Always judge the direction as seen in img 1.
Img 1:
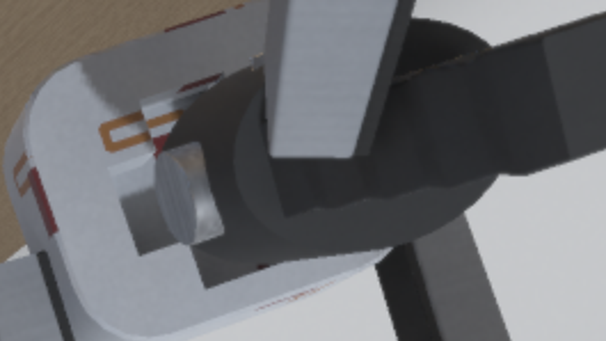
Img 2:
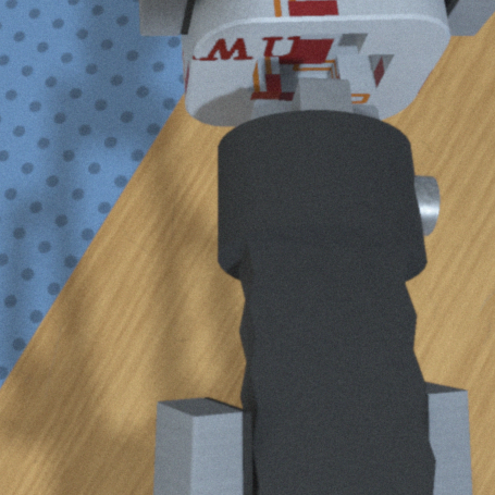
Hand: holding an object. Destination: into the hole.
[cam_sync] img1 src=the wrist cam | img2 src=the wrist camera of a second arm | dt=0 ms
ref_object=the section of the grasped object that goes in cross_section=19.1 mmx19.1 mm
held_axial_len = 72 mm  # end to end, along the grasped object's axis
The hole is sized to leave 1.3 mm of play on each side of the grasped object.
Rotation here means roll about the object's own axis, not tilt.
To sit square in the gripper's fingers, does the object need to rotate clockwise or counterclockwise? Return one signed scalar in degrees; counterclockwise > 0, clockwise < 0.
-18.5
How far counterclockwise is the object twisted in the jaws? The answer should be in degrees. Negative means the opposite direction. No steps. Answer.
18.5
